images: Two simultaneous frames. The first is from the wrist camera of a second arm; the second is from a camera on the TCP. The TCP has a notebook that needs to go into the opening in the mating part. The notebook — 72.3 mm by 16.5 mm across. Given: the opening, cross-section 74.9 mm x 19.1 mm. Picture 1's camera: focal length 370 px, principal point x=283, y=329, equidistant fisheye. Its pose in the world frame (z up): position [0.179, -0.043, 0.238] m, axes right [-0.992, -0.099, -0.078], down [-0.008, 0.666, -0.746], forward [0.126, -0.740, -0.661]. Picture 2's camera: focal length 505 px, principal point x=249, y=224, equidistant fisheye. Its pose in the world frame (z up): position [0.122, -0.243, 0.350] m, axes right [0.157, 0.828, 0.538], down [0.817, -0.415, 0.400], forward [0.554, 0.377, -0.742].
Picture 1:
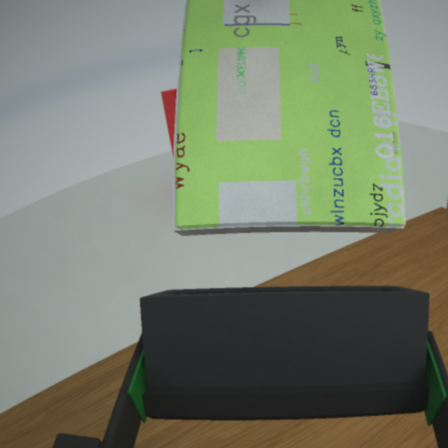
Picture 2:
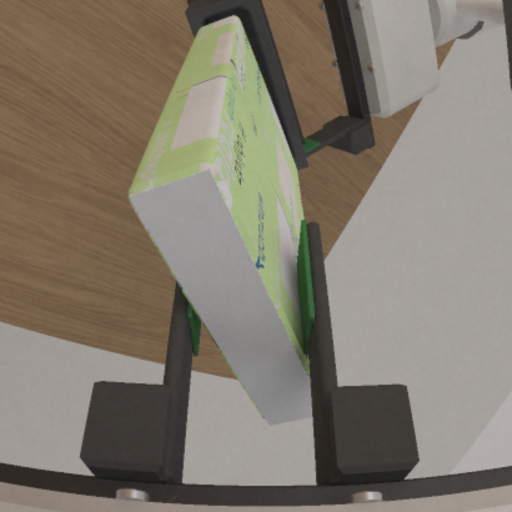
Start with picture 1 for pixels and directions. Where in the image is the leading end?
x=291, y=229
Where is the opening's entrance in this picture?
x=284, y=289
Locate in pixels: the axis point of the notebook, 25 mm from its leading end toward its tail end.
x=289, y=155
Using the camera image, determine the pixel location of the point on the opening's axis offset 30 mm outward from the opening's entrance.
x=283, y=196
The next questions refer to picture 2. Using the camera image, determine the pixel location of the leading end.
x=250, y=104
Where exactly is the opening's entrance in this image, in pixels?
x=251, y=93
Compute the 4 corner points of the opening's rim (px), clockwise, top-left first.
x=201, y=20, x=245, y=6, x=295, y=160, x=255, y=172
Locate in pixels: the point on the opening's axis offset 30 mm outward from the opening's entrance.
x=253, y=119
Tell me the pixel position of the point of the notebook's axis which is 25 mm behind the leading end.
x=250, y=129
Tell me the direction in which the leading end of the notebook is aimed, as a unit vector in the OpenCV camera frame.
[0.01, -0.57, 0.82]
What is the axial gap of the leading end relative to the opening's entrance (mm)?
19.2
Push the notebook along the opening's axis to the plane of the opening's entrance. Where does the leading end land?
x=249, y=88
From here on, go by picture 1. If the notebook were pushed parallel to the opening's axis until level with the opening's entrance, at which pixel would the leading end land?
x=292, y=289
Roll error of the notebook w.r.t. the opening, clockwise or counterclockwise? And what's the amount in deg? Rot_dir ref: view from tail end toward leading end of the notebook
3° counterclockwise
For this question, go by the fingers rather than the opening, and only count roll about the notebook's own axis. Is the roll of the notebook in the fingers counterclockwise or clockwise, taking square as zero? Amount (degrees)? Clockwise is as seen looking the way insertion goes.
21° counterclockwise
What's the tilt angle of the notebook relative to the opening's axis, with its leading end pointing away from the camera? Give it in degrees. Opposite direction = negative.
-2
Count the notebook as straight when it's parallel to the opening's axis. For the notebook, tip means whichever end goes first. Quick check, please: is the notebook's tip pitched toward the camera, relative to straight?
Yes
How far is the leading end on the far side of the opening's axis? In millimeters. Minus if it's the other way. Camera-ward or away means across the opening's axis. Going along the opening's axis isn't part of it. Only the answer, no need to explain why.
0.1
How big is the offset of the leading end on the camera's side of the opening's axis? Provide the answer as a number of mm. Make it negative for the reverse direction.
-0.1
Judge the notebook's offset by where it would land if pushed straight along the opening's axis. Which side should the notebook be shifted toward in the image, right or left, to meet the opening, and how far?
Left, 2.3 mm
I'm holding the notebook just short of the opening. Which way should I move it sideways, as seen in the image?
Left.
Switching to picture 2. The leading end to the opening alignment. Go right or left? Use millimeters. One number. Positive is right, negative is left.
0.5
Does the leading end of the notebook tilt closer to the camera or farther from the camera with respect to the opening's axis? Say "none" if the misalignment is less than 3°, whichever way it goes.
none
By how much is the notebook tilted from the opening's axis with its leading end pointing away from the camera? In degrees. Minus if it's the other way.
-1
